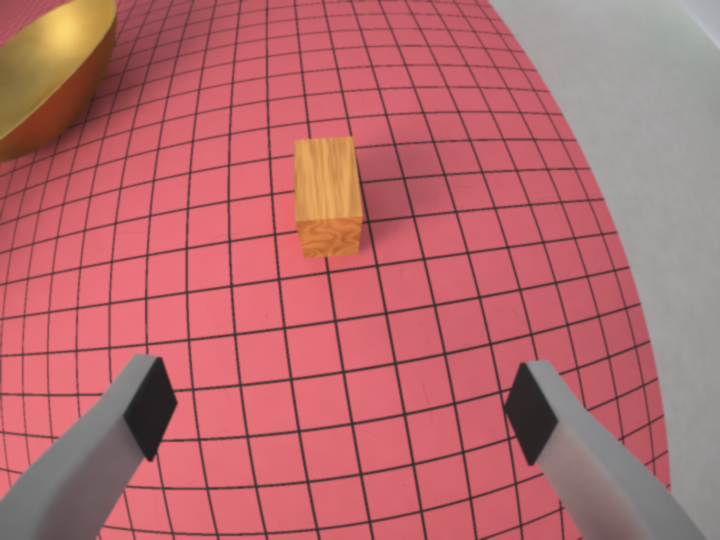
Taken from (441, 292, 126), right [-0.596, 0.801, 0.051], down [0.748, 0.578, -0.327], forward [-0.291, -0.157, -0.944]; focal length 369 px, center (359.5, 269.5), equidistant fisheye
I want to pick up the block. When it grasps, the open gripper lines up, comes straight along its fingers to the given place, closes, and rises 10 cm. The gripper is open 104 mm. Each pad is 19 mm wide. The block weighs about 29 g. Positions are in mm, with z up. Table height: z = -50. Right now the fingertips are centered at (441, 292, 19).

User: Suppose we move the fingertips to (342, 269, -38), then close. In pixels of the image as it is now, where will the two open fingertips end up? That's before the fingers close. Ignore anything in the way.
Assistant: (322, 201) and (514, 210)

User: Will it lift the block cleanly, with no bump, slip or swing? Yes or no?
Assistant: No

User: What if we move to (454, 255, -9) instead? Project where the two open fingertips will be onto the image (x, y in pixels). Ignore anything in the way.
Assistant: (122, 347) and (380, 361)

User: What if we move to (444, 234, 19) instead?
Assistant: (72, 277) and (355, 285)

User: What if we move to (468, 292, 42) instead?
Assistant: (80, 449) and (493, 477)

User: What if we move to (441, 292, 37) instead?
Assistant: (143, 376) and (539, 382)

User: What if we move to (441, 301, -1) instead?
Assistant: (214, 401) and (506, 401)

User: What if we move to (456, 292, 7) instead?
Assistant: (161, 415) and (471, 425)

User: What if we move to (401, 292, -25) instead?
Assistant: (274, 313) and (510, 315)
